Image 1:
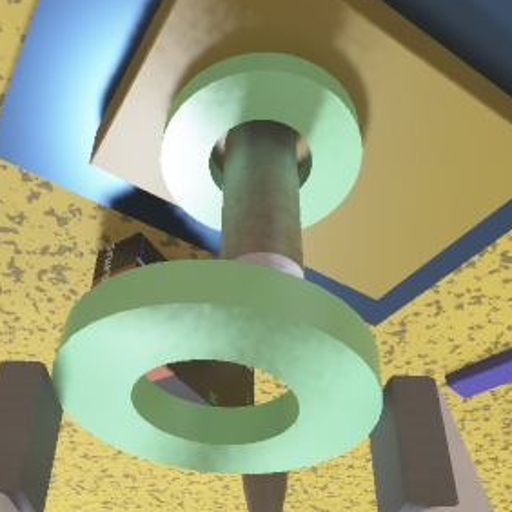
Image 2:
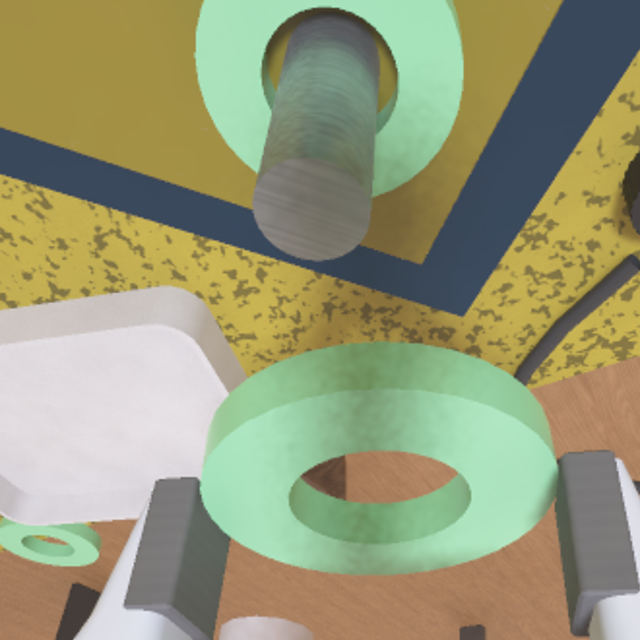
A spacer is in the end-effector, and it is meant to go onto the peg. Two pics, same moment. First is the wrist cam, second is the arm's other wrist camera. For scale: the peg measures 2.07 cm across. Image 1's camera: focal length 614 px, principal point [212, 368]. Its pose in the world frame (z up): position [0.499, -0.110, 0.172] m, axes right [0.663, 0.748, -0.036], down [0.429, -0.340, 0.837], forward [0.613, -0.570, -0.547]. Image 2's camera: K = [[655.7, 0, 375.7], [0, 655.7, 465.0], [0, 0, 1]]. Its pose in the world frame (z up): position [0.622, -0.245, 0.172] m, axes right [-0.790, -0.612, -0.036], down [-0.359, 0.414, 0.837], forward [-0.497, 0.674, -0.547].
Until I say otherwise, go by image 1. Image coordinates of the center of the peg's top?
[261, 282]

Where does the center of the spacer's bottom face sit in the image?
[218, 366]

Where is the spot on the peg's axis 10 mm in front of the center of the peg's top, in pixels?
[261, 314]

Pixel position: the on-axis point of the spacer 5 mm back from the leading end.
[216, 390]

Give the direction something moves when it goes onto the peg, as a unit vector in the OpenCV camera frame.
[0.04, -0.84, 0.55]

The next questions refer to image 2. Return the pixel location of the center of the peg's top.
[311, 213]

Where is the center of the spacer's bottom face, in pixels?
[378, 459]

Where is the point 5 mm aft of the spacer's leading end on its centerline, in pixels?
[379, 484]

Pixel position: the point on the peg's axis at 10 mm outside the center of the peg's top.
[306, 250]

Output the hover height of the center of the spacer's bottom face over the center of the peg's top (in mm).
39 mm

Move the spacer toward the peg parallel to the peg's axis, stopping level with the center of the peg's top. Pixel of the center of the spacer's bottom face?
[385, 297]

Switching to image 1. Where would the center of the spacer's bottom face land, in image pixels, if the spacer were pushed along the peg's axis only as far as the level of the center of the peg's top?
[224, 215]

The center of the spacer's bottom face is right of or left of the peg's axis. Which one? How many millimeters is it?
Left, 9 mm

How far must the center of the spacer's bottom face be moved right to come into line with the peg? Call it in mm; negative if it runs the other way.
+9

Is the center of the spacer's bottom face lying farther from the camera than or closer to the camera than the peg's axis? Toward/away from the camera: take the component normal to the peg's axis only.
Closer

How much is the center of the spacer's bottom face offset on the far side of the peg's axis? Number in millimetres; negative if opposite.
-21

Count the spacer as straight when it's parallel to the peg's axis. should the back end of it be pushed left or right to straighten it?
right

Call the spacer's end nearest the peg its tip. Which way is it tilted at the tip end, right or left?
right
